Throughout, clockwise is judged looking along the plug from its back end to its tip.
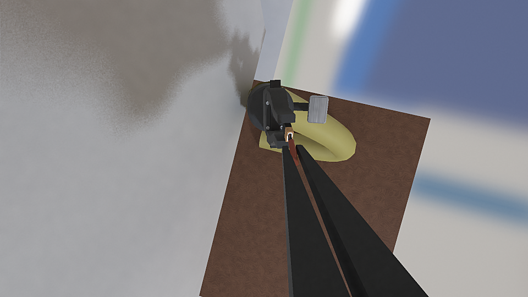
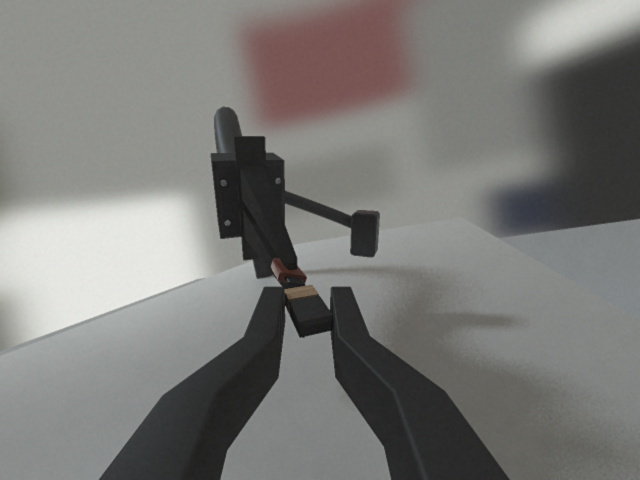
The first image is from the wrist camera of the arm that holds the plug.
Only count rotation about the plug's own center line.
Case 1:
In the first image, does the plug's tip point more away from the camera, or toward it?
away

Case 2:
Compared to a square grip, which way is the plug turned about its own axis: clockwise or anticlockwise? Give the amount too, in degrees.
19 deg anticlockwise

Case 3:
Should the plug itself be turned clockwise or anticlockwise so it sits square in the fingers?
clockwise
